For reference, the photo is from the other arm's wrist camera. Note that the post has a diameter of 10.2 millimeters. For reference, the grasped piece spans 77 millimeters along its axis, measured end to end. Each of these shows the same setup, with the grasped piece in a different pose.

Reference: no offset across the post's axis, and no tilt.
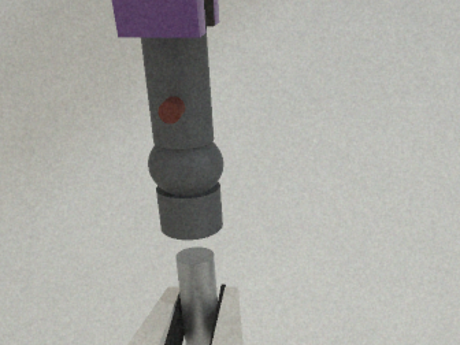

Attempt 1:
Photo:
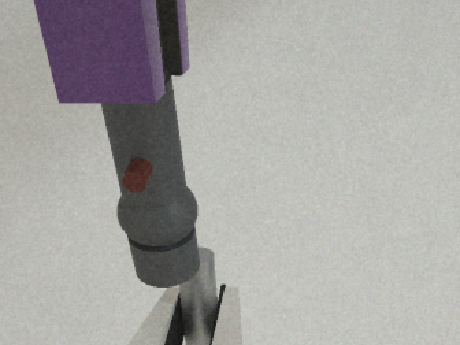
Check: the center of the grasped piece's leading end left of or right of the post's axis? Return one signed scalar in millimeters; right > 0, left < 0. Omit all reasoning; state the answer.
-7.1

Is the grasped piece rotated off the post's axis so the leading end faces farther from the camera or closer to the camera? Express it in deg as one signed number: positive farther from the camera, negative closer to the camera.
11

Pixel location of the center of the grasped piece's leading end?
[168, 266]

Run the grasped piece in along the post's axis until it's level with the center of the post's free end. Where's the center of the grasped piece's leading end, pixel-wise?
[168, 272]
